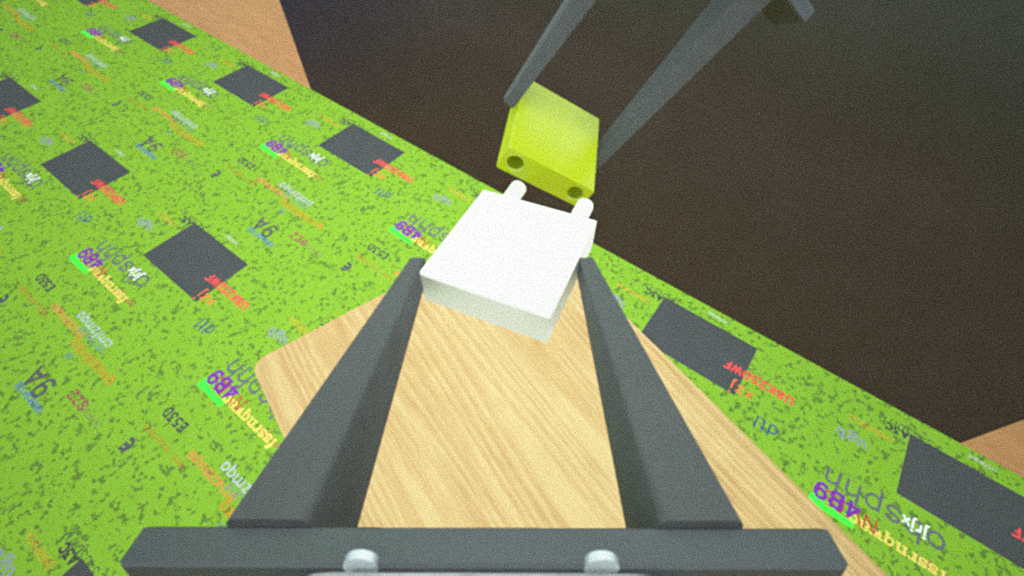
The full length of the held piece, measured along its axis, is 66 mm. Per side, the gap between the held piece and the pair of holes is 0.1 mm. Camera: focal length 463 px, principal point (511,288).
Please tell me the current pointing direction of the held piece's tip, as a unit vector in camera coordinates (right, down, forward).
[0.40, -0.69, 0.61]

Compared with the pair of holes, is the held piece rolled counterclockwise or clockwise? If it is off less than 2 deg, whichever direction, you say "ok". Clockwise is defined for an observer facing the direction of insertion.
Counterclockwise

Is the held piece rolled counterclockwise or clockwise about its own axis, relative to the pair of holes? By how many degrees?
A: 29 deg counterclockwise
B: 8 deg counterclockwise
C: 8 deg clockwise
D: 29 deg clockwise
A

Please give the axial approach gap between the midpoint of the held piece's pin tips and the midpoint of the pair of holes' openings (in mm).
6.9

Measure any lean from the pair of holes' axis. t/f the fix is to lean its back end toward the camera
false

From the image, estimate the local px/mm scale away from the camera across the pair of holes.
1.8

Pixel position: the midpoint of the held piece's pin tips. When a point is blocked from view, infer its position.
(551,195)

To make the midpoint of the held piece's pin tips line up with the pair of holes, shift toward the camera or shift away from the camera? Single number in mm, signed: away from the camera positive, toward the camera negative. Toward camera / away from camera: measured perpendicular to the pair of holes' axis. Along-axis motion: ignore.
-1.9

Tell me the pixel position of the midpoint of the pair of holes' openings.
(545,179)

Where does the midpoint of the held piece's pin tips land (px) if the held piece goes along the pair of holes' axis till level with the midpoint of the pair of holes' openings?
(553,183)

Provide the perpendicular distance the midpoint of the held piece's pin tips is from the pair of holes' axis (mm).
4.0
